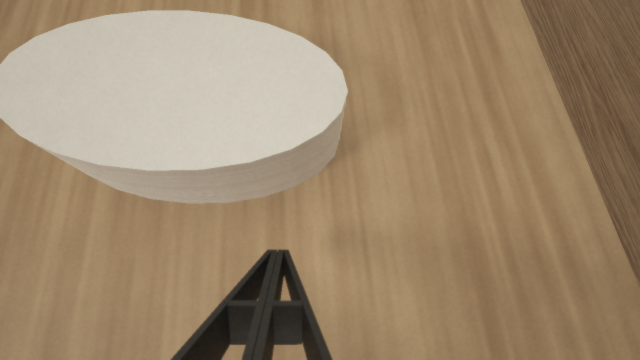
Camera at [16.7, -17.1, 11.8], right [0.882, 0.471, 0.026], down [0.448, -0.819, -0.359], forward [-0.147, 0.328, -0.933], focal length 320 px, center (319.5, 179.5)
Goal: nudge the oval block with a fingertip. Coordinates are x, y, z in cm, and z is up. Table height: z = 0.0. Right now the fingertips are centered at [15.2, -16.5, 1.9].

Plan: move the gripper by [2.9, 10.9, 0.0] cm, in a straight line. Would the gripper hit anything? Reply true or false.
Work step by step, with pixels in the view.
Path of the gripper's tip: [278, 261] to [480, 51]
Height above the table: 1.9 cm to 1.9 cm
Nothing is in the way.
Answer: false
